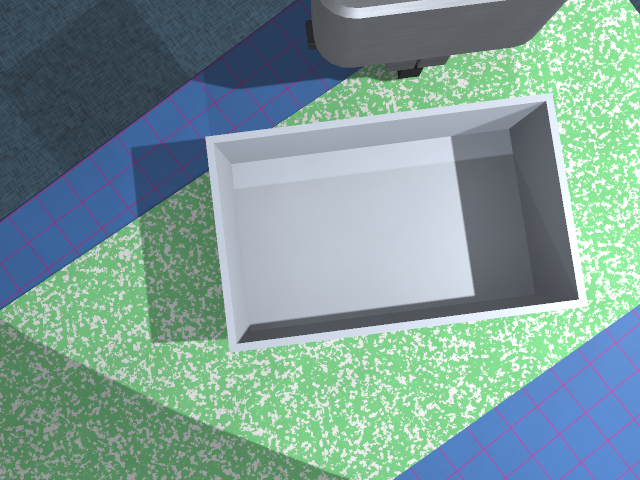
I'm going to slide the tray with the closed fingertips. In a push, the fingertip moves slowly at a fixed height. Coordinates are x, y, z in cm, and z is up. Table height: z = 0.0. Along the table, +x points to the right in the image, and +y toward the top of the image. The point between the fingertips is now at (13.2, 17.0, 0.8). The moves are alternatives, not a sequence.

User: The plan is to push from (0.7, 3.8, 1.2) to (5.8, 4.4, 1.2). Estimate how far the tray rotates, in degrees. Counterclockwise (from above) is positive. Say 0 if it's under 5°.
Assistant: 0

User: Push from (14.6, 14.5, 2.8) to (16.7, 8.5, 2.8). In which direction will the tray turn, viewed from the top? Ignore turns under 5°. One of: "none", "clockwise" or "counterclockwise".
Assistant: clockwise

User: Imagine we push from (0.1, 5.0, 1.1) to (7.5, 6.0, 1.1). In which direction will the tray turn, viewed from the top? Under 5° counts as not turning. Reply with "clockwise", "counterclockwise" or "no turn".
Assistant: no turn

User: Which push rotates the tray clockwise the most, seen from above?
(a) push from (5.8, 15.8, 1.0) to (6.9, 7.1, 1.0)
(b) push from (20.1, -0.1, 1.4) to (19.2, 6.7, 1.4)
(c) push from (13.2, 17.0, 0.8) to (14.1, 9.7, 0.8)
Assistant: (c)

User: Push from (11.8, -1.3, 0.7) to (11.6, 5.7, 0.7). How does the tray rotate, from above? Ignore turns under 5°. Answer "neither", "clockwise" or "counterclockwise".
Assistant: neither

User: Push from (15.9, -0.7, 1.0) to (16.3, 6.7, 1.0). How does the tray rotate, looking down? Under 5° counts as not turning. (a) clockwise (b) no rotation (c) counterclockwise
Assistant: c

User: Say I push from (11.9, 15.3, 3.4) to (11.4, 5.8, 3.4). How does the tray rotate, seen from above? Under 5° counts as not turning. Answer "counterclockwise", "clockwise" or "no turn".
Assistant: no turn

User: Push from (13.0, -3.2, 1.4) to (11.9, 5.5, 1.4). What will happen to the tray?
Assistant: It slides along with almost no turn.
